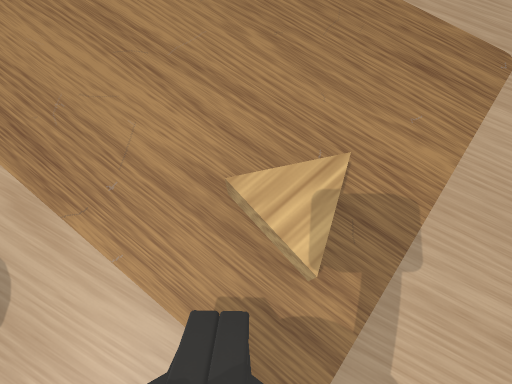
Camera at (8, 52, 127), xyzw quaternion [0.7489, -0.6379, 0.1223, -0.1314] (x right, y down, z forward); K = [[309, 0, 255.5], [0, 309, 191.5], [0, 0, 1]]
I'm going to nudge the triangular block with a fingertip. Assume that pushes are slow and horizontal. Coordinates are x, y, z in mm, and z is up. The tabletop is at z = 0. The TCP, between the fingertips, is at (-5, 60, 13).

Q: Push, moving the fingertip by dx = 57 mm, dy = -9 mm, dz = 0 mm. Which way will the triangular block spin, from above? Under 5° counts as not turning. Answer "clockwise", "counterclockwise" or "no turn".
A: clockwise
